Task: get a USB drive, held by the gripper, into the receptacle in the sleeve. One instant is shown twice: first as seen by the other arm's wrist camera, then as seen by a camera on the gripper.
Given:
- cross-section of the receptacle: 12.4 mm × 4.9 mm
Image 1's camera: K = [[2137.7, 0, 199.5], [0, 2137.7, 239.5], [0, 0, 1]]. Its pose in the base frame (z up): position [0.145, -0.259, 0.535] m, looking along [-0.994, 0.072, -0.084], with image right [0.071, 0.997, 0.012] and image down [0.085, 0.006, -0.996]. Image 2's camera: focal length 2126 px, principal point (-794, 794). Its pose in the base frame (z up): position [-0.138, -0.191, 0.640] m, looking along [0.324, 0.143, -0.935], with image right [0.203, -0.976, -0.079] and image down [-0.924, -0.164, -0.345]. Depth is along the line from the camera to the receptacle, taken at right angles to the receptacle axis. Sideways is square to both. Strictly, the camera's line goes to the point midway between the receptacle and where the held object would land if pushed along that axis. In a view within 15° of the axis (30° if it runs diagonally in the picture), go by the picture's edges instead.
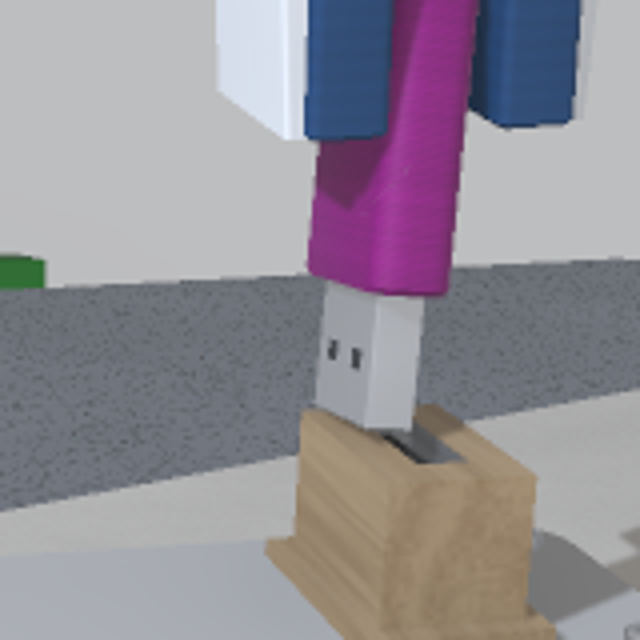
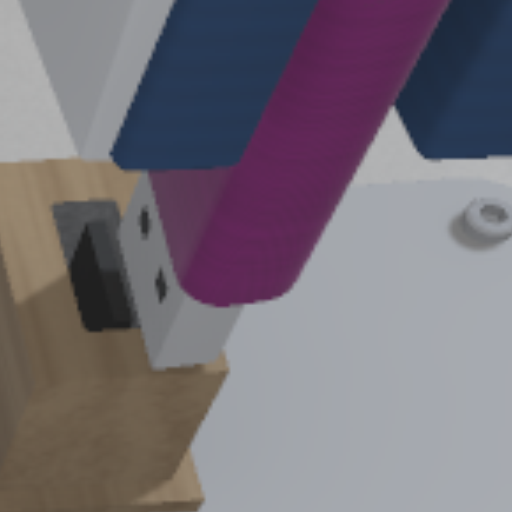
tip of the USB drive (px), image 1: (361, 418)
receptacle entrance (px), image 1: (414, 441)
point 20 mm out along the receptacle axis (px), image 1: (431, 218)
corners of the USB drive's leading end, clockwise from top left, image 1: (313, 405), (358, 407), (412, 432), (365, 430)
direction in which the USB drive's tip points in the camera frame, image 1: [-0.09, 0.99, 0.08]
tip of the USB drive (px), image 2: (165, 296)
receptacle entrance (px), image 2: (100, 264)
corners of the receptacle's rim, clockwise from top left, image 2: (49, 203), (115, 198), (153, 327), (84, 332)
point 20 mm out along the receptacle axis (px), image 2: (189, 54)
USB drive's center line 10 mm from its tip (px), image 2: (203, 211)
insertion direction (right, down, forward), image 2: [0.08, 0.46, 0.88]
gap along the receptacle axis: 0.9 mm
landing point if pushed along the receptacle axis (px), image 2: (161, 305)
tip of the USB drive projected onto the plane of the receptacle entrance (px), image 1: (360, 428)
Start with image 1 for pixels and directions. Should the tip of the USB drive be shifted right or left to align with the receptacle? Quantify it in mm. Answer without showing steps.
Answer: 4.8 mm right
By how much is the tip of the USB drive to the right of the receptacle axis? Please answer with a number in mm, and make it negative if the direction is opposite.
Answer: -4.8
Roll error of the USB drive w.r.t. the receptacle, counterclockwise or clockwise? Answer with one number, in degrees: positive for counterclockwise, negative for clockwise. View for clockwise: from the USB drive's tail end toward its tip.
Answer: 1.1
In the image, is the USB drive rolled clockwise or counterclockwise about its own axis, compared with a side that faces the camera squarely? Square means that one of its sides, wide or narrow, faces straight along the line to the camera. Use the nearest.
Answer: counterclockwise
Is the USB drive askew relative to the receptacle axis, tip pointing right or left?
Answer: left
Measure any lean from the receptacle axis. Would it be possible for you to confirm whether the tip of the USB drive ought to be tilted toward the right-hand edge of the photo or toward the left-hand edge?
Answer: It ought to be tilted toward the right-hand edge.
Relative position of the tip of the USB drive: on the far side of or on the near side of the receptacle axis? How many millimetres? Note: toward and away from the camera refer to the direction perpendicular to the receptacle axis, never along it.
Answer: 2.5 mm to the far side
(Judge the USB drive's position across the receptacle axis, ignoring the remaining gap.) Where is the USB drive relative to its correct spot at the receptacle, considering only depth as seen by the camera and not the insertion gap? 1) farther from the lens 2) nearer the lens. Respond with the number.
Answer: 1
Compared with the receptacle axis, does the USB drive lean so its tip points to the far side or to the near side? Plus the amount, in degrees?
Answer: 7.7° to the near side
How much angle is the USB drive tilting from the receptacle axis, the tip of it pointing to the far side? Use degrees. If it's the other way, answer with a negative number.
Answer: -7.7
